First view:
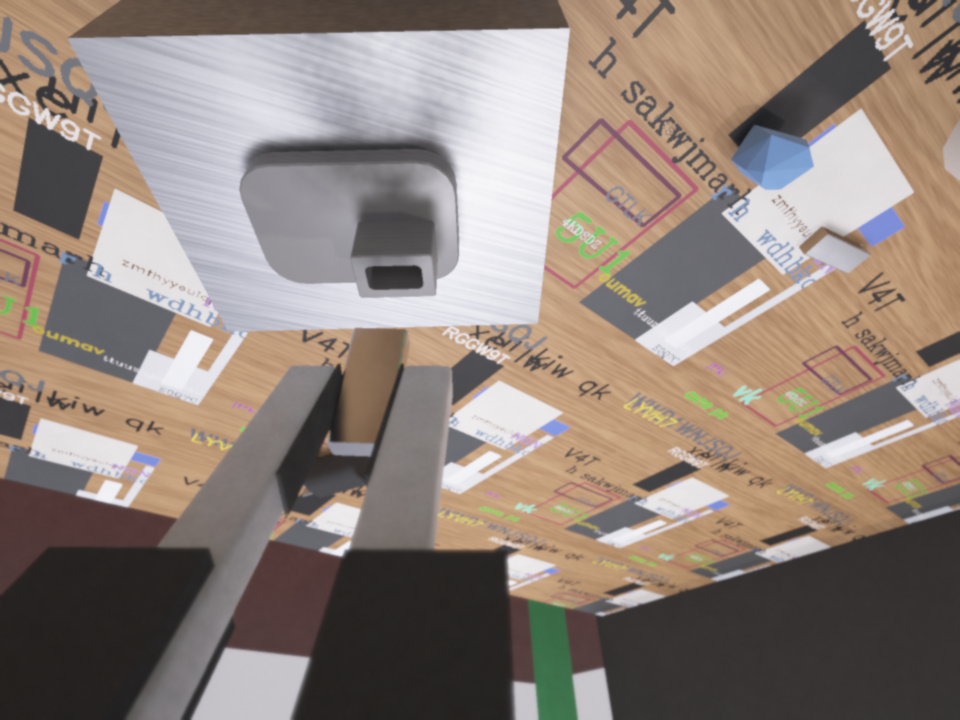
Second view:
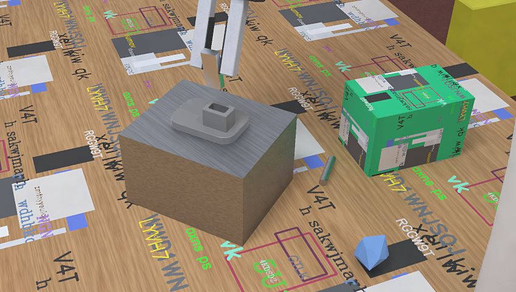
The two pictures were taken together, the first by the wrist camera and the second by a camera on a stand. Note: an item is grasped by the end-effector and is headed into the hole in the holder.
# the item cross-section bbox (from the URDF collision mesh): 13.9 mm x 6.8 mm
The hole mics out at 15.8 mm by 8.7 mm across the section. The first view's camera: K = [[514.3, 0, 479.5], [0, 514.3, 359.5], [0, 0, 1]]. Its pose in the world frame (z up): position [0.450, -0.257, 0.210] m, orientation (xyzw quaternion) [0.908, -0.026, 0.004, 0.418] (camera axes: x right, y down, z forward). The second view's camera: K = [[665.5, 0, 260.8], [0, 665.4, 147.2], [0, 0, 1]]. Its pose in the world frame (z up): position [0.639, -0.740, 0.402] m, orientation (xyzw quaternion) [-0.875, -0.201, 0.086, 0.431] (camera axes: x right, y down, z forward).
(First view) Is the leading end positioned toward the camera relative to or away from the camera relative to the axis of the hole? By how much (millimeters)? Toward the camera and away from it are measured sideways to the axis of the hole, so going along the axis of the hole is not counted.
Away, 1.7 mm

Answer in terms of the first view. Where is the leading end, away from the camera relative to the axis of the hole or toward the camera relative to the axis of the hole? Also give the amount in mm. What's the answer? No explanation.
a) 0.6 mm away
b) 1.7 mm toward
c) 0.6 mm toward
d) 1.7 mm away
d

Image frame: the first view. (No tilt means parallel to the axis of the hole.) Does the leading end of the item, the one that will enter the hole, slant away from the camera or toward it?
toward

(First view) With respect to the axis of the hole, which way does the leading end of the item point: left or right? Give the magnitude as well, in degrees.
Right, 3°

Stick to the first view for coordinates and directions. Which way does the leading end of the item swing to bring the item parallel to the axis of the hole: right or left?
Left

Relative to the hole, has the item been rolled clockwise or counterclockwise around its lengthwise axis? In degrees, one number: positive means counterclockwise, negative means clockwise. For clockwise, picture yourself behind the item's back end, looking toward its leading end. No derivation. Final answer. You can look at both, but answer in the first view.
0
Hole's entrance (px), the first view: [394, 277]
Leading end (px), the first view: [382, 336]
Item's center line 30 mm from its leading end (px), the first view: [361, 443]
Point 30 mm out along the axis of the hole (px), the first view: [384, 358]
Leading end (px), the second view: [215, 85]
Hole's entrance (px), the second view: [218, 107]
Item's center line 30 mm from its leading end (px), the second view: [210, 53]
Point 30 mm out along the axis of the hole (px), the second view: [218, 76]
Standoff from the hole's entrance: 21.3 mm
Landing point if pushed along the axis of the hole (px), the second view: [216, 108]
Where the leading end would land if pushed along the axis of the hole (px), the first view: [389, 281]

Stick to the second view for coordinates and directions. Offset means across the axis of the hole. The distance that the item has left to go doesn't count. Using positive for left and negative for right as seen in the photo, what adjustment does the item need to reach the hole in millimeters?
-2.2 mm

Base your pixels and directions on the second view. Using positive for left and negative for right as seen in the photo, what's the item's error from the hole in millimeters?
+2.2 mm
